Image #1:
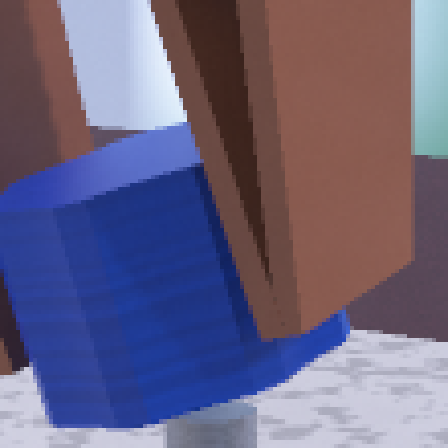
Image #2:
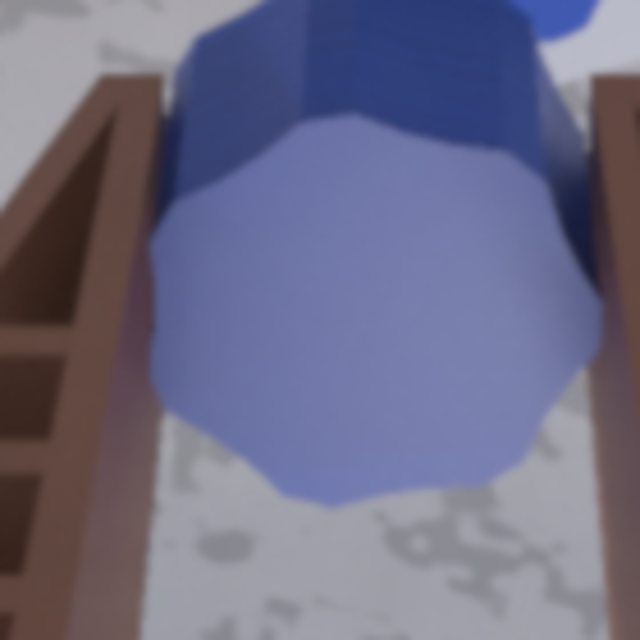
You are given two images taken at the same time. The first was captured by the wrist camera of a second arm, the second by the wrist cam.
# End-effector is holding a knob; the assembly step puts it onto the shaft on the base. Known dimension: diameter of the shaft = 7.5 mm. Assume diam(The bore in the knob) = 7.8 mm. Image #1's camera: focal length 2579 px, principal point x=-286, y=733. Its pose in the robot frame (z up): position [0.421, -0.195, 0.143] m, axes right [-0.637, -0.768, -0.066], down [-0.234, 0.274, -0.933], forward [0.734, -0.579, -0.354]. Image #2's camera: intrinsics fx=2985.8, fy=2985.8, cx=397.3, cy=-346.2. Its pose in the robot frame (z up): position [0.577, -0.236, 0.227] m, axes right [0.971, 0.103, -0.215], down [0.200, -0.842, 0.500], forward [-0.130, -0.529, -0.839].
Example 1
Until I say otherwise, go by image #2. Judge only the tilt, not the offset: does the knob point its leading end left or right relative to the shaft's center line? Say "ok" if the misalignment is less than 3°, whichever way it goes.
left
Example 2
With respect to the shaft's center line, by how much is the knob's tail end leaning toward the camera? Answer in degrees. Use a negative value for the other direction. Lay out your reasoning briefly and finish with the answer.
If it were straight, the knob would be seen about 42° from end-on
It's seen about 31° from end-on
Its tail end leans 42 - 31 = 11° toward the camera, so its leading end points away from the camera
So: 11
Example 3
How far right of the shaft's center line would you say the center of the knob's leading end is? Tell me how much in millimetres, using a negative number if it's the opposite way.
-0.6
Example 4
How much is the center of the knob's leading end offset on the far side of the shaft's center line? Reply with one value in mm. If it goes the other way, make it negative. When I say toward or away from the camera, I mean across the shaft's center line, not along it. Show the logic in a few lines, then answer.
Image #2: leading end at x=372, y=140, shaft at x=386, y=131
Image #1: leading end at x=197, y=375, shaft at x=210, y=410
Let g be the gap along the axis, d the offset away from image #2's camera, and s the offset to the right in image #2
s ≈ -0.6 mm
In image #2 it looks 0.7 mm out along the axis: 0.66 g + 0.75 d = 0.7
In image #1 it looks 2.8 mm out along the axis: 0.97 g + 0.16 d + 0.18 s = 2.8
Solving: g = 3.3 mm, d = -2.0 mm
So: -2.0
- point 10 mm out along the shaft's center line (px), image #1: x=210, y=290
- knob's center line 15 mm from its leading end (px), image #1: x=147, y=199
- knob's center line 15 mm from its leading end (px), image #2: x=370, y=282
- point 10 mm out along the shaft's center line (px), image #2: x=348, y=240
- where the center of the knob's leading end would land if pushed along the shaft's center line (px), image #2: x=384, y=104
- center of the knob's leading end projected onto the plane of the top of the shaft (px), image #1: x=197, y=416
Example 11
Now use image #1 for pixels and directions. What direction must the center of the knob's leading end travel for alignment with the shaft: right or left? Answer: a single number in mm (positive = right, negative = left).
1.1
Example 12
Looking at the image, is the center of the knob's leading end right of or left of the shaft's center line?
left
